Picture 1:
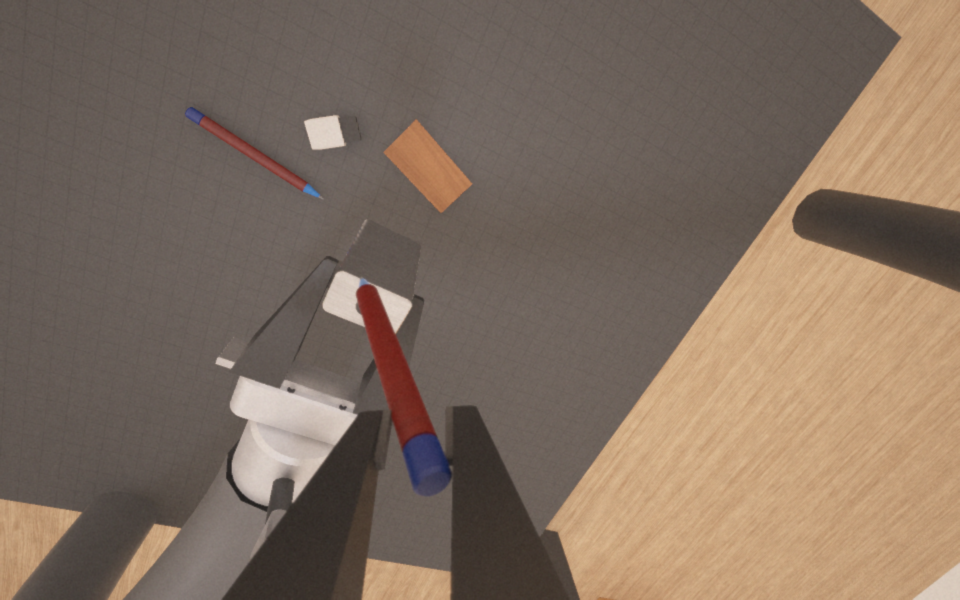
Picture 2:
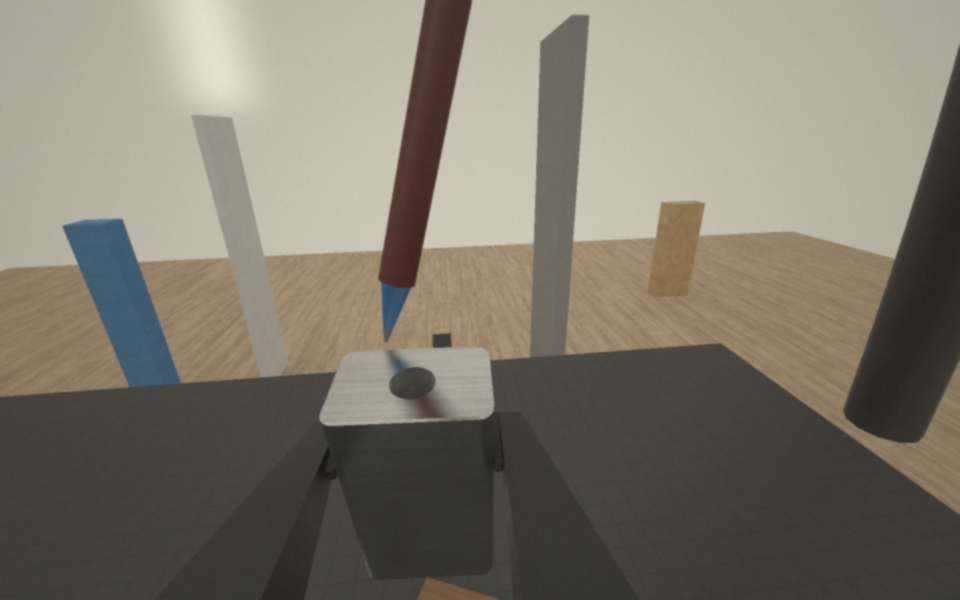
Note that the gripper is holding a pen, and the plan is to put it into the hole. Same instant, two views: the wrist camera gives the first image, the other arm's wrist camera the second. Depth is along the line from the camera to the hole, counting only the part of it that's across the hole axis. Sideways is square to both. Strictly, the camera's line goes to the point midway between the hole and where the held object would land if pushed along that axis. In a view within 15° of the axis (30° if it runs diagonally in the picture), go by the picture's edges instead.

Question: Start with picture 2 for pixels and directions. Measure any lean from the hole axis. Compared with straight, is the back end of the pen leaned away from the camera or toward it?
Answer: Away from the camera

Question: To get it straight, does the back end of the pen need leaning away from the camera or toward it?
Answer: Toward the camera

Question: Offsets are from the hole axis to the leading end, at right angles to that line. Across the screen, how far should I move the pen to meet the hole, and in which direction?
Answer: 5.4 mm to the right

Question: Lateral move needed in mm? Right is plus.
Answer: 5.4 mm

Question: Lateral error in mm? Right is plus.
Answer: -5.4 mm

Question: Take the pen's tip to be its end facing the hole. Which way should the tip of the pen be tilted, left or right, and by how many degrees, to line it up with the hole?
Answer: Right, 17 degrees

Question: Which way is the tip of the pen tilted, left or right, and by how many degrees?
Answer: Left, 17 degrees

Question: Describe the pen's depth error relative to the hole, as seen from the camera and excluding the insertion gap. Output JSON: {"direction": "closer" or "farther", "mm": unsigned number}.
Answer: {"direction": "farther", "mm": 18.0}

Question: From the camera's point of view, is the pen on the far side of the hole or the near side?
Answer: The far side
